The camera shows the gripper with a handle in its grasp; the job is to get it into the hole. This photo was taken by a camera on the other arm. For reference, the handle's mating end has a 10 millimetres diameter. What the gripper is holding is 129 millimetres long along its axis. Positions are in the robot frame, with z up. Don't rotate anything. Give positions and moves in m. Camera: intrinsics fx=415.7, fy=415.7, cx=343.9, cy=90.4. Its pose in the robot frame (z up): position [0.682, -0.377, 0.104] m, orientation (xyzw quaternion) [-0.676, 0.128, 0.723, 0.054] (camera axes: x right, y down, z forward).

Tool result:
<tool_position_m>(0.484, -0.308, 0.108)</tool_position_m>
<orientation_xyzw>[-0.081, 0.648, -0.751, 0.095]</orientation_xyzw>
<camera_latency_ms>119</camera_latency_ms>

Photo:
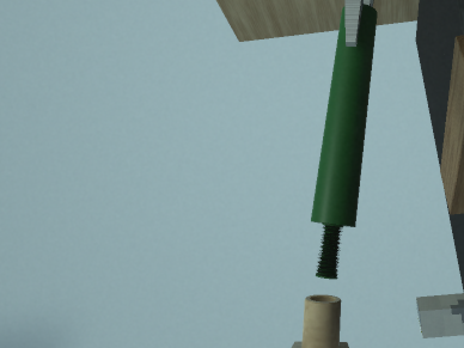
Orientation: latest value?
[-0.081, 0.648, -0.751, 0.095]
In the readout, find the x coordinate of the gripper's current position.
0.484 m
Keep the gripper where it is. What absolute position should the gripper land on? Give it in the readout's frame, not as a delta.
(0.484, -0.308, 0.108)
